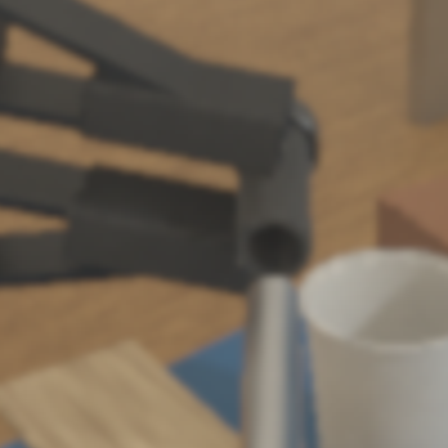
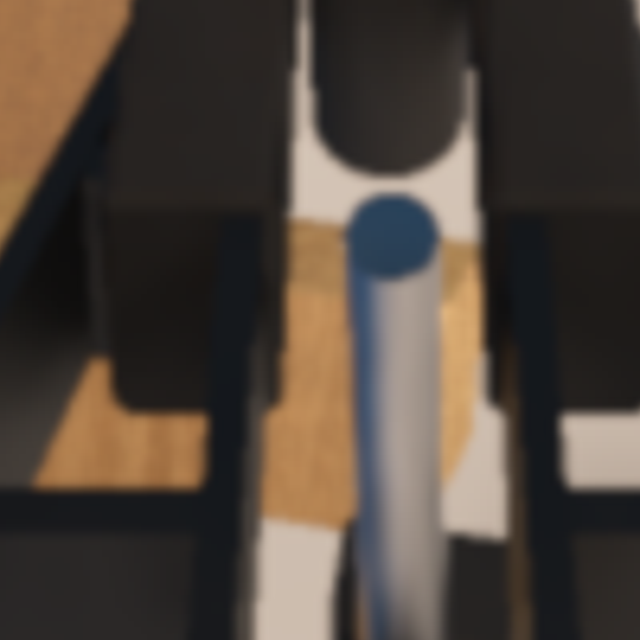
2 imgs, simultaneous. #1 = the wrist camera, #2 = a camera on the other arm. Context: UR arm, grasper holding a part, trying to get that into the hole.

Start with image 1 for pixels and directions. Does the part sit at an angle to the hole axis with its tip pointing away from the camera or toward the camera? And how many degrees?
0°
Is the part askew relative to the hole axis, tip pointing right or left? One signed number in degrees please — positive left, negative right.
0
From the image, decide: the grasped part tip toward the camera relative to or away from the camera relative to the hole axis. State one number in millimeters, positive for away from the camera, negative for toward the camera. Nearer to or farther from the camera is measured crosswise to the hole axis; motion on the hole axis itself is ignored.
0
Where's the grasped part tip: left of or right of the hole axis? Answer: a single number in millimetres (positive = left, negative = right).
0
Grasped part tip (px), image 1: (273, 300)
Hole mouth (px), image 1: (274, 250)
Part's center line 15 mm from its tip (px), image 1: (272, 377)
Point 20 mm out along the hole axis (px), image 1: (273, 344)
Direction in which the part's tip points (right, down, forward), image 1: [-0.02, -0.35, 0.94]
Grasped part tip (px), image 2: (392, 235)
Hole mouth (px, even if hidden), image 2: (388, 113)
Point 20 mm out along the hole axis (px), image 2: (393, 321)
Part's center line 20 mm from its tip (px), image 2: (396, 429)
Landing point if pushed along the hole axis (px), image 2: (389, 114)
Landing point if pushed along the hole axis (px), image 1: (273, 249)
